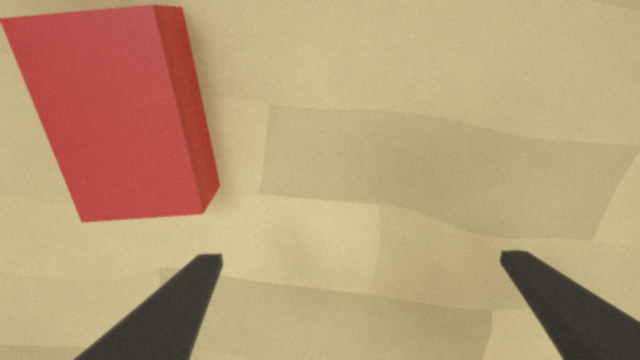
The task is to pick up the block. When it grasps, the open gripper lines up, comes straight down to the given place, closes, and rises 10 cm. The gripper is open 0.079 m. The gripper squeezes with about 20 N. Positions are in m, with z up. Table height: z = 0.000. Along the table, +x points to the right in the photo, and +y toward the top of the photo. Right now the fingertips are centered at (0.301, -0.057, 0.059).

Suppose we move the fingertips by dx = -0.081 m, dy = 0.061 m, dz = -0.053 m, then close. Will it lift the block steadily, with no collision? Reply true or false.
true
